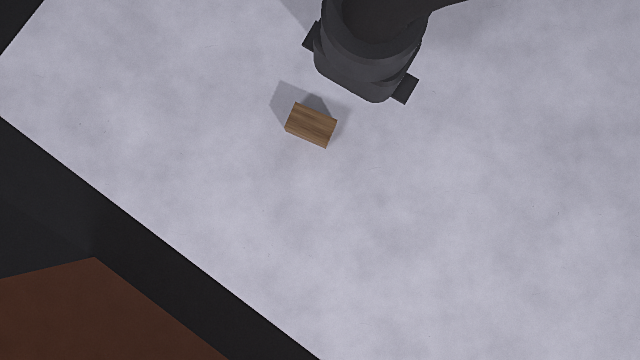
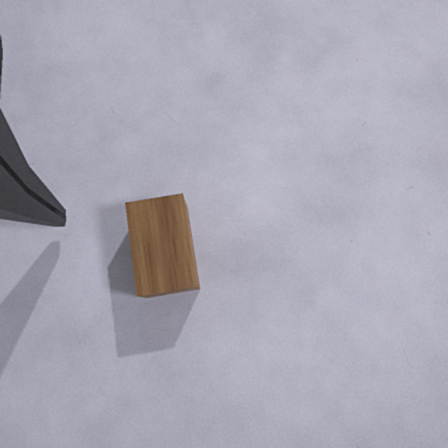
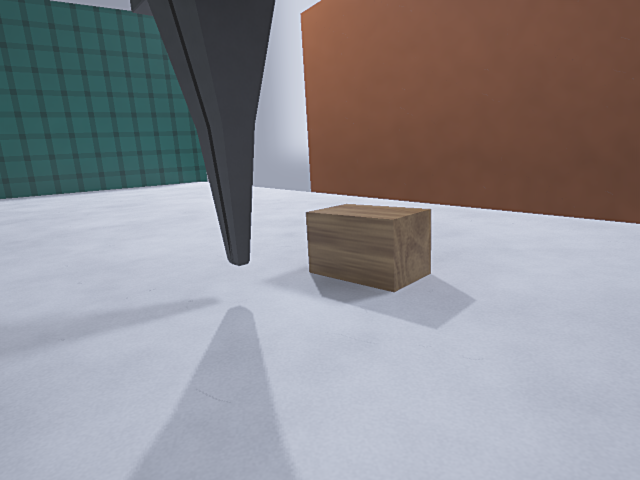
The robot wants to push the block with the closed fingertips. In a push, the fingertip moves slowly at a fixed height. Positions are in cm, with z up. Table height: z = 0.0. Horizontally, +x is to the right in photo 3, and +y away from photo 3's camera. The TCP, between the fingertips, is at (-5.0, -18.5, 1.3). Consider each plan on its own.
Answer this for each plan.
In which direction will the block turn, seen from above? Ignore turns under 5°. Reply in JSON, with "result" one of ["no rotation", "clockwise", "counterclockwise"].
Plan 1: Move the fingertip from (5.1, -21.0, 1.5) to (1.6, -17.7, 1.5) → {"result": "no rotation"}
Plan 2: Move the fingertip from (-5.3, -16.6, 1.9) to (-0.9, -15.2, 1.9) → {"result": "clockwise"}
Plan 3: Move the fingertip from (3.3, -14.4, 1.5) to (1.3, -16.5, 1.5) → {"result": "clockwise"}
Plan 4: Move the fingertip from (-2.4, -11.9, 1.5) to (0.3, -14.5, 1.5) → {"result": "clockwise"}
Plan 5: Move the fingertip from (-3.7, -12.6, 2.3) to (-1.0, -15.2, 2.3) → {"result": "no rotation"}
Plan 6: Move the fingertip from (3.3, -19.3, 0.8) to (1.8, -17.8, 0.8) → {"result": "no rotation"}
